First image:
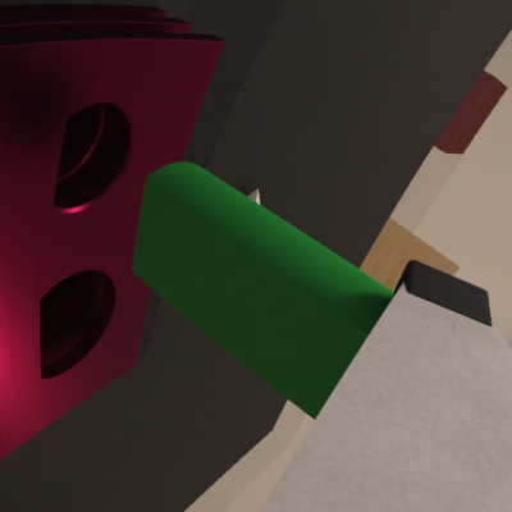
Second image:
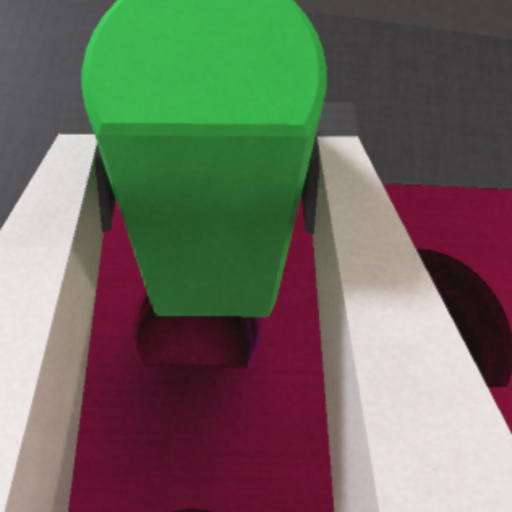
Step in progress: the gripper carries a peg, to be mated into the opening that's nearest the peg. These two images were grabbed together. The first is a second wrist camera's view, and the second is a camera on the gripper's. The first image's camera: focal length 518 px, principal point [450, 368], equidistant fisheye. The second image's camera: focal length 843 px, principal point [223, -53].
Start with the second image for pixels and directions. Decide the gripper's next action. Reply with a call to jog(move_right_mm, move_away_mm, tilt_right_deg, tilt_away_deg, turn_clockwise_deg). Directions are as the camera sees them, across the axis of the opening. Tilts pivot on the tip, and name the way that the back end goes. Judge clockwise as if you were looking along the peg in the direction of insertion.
jog(-0.8, -2.8, 4, 6, 0)
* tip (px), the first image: [162, 217]
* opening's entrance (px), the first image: [88, 159]
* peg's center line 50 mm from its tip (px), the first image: [294, 314]
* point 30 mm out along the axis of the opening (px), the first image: [145, 206]
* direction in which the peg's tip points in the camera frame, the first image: [-0.82, -0.56, 0.10]
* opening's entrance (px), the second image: [198, 324]
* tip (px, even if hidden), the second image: [213, 276]
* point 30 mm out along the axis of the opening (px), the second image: [205, 293]
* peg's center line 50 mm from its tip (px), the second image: [210, 218]
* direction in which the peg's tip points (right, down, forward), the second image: [0.00, 0.56, 0.83]
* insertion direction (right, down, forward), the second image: [-0.09, 0.62, 0.78]
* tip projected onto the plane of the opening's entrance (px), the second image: [203, 315]
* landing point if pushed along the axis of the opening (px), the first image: [94, 161]
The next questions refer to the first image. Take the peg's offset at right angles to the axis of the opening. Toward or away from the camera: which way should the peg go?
Toward the camera
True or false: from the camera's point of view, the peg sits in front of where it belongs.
False
